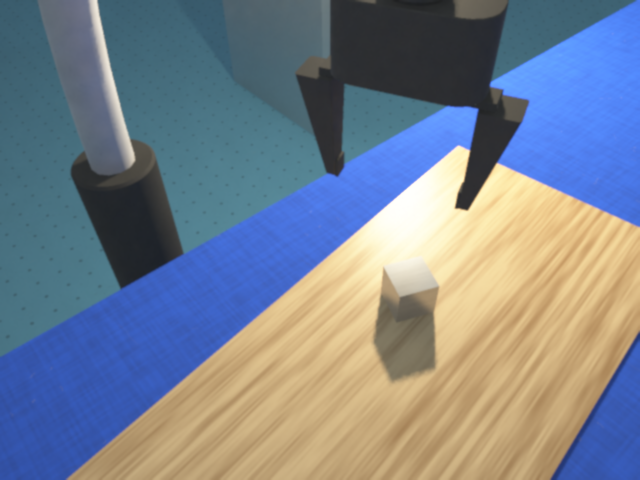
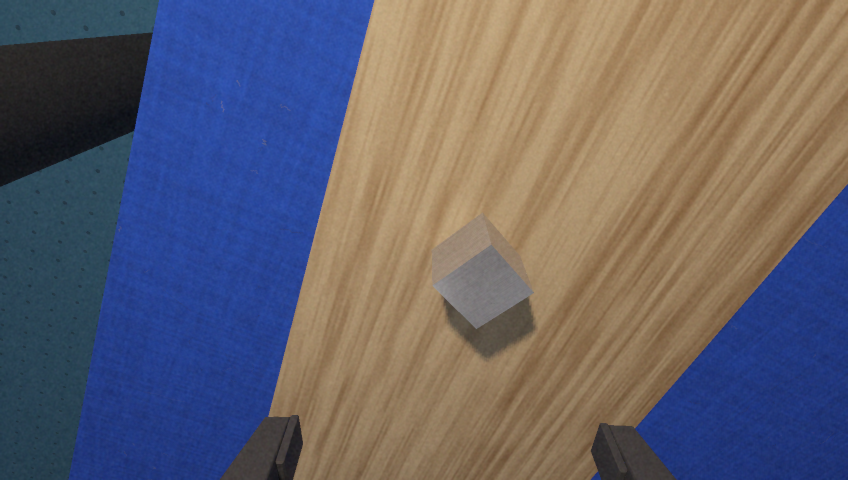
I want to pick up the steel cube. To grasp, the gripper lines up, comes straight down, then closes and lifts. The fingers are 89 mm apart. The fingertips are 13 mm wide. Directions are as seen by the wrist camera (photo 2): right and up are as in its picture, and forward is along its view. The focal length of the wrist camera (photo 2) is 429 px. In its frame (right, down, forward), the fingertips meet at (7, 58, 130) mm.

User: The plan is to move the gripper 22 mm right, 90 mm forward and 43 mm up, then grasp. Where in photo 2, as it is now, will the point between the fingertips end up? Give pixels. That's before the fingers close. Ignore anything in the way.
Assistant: (481, 269)

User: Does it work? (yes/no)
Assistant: yes
